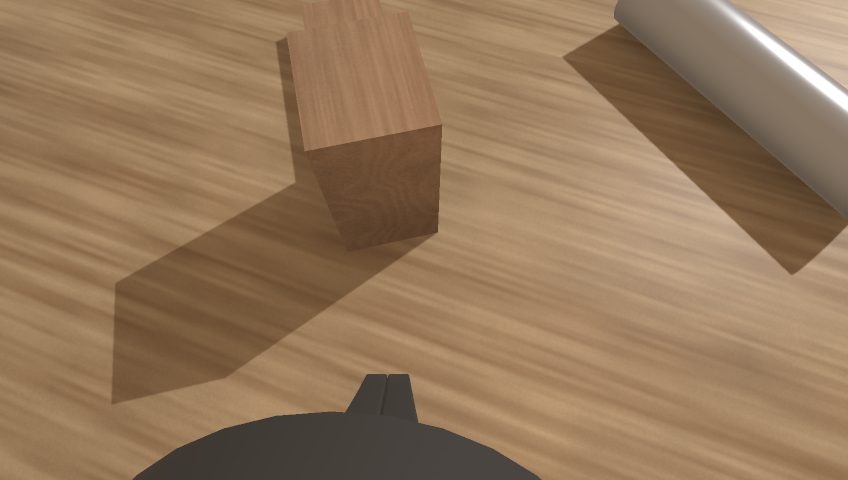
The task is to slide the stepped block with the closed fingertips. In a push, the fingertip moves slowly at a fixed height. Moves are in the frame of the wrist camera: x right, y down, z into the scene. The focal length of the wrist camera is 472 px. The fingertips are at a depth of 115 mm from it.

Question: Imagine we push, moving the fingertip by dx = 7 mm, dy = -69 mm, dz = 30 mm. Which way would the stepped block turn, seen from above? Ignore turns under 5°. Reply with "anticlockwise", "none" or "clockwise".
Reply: anticlockwise

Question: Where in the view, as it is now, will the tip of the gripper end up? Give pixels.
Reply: (417, 130)

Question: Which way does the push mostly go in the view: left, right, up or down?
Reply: up

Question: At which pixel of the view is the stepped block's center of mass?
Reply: (367, 123)
